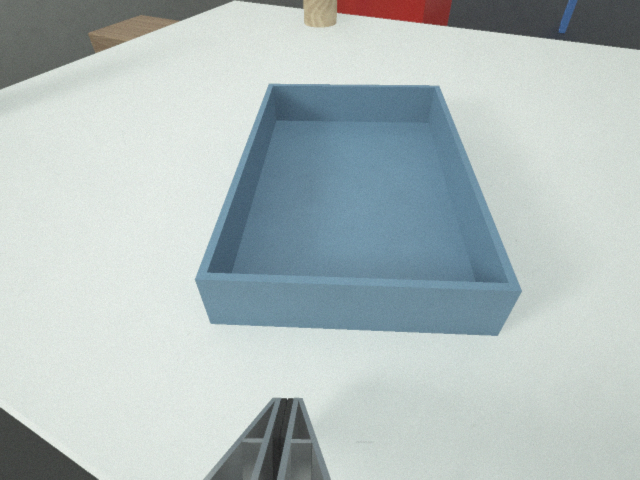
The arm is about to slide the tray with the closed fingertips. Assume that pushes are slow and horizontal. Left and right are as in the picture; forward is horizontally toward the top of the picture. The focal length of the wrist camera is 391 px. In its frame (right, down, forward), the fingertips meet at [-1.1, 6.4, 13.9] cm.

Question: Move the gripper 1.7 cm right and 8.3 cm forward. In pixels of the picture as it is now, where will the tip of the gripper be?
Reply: [330, 252]

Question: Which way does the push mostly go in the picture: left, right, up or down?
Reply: up

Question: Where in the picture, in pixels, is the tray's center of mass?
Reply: [352, 184]

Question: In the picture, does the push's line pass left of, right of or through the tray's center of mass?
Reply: Through it

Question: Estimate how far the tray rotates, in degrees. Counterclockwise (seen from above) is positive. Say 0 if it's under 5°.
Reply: 0

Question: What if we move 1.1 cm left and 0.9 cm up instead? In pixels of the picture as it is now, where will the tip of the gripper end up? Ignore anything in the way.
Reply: [253, 410]

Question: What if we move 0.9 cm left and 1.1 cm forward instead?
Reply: [264, 390]
